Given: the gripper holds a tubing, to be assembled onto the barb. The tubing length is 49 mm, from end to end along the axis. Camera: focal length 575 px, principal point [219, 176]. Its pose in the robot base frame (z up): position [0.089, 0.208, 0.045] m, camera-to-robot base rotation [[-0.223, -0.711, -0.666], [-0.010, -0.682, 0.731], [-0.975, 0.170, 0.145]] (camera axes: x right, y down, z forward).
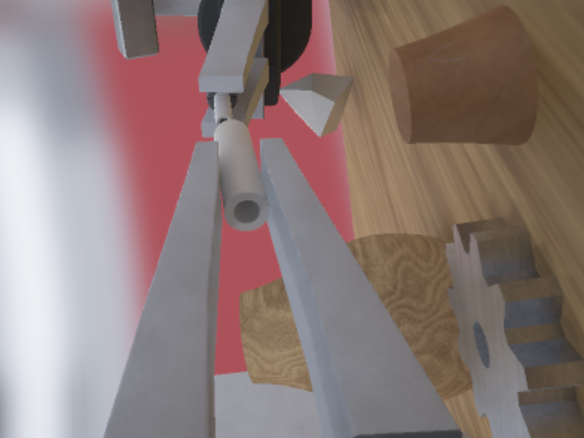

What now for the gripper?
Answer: Swing the tubing's tail end 2 deg to the left, pivoting on its leading end. Shift the tubing 2 mm to the left and 1 mm further from the camera. Then slide it straight on.
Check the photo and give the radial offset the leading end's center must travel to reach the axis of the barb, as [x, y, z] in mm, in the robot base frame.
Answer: [-1.1, -0.5, 2.4]
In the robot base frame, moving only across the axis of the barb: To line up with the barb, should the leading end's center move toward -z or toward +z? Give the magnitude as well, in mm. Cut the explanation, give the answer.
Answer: 2 mm +z
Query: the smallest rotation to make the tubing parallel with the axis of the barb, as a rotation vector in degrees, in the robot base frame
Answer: [-2, -1, 2]
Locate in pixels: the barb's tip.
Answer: [223, 122]
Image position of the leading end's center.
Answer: [231, 135]
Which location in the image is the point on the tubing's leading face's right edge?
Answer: [249, 133]
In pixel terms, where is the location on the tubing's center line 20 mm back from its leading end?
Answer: [236, 162]
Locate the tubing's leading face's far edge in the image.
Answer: [233, 151]
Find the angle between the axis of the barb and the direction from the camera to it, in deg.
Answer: 22
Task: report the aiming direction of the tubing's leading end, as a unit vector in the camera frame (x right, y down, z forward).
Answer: [-0.06, -0.47, 0.88]
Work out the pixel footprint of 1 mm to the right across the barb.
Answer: 2.7
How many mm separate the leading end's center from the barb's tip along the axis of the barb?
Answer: 17 mm
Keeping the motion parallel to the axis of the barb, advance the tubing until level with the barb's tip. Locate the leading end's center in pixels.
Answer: [229, 117]
